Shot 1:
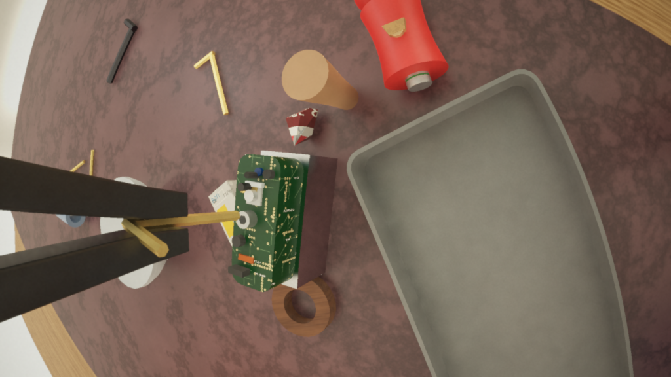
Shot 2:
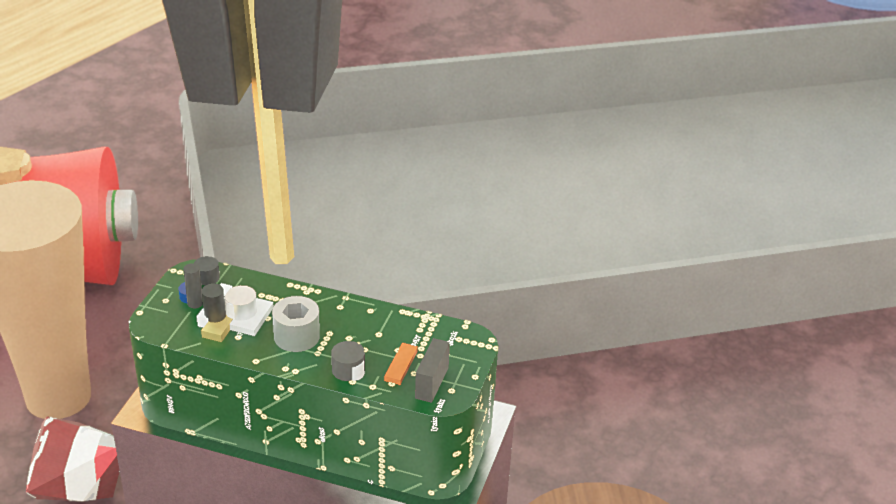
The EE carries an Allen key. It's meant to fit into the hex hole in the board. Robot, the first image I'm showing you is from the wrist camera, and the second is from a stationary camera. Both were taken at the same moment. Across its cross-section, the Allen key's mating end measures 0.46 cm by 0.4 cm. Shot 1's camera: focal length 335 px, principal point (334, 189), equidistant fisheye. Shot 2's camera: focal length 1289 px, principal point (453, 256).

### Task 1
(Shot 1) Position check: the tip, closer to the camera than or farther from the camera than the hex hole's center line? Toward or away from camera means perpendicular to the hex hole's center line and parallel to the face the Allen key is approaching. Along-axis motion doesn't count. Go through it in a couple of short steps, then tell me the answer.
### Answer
Shot 1: tip at (237, 215), hex hole at (242, 220)
Shot 2: tip at (282, 258), hex hole at (295, 311)
Let g be the gap along the axis, d the offset away from shot 1's camera, and s the offset downward in shot 1
s ≈ -2.7 mm
In shot 1 it looks 2.2 mm out along the axis: 0.65 g + 0.76 d + 0.01 s = 2.2
In shot 2 it looks 10.1 mm out along the axis: 0.76 g - 0.64 d - 0.09 s = 10.1
Solving: g = 9.0 mm, d = -4.7 mm
=> closer
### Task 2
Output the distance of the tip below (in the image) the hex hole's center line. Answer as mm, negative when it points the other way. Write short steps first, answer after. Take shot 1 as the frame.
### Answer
Tip at (237, 215), hex hole at (242, 220)
Gap along the axis ≈ 9.0 mm
Pushed straight in, it lands at (248, 213)
Its miss has a component of 5.3 px up in the image
Scale that way ≈ 2.01 px/mm
Offset = 5.3 / 2.01 = 2.6 mm
=> -2.6
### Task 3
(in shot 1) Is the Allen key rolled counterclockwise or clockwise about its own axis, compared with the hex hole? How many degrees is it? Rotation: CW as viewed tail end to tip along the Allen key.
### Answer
10 degrees clockwise
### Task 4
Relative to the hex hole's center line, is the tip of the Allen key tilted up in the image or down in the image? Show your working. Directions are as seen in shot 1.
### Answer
Tip at (237, 215)
50 mm back along its center line: (150, 223)
If it were straight, that would be at (149, 228)
The difference has a component of 4.7 px up in the image
At about 2.78 px/mm, that's 4.7 / 2.78 = 1.7 mm
Its tail end leans asin(1.7 / 50) = 2° that way, so its tip points down in the image
=> down
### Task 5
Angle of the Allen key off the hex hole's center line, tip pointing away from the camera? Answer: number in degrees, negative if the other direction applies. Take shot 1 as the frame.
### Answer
1
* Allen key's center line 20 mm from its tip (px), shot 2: (273, 170)
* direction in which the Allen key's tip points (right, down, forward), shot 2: [0.00, 0.79, 0.61]
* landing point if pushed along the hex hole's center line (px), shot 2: (284, 294)
